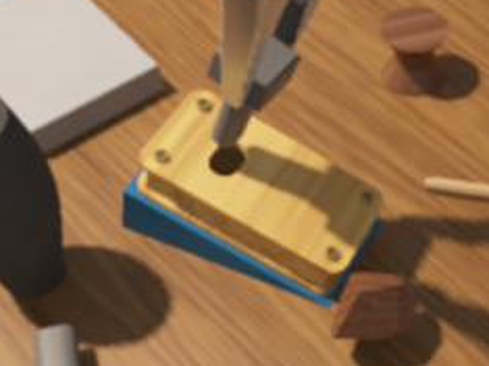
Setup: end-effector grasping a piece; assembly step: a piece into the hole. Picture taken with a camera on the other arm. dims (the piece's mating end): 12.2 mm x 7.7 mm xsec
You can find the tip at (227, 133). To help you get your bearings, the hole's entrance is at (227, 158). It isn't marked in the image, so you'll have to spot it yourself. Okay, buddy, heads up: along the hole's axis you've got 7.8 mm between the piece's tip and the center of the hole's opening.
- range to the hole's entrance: 30.9 cm
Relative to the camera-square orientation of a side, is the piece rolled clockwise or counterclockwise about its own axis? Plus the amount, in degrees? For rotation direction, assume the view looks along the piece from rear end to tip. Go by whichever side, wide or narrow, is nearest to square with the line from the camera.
clockwise, 18°
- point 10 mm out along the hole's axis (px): (231, 139)
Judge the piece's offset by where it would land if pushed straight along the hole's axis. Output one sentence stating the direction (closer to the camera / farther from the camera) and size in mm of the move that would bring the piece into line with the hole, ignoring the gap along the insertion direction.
Move it 3 mm closer to the camera.
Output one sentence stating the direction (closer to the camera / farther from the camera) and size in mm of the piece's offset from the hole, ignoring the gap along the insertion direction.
The piece is 3 mm farther from the camera.
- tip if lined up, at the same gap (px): (230, 144)
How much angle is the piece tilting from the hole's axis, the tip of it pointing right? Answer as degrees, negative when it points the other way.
-6
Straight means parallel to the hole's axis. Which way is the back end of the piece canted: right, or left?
It's canted right.
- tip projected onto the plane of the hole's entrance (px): (224, 148)
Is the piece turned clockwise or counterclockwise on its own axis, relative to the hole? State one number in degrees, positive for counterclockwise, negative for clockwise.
-4
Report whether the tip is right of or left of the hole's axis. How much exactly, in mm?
left, 2 mm
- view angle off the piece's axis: 39°
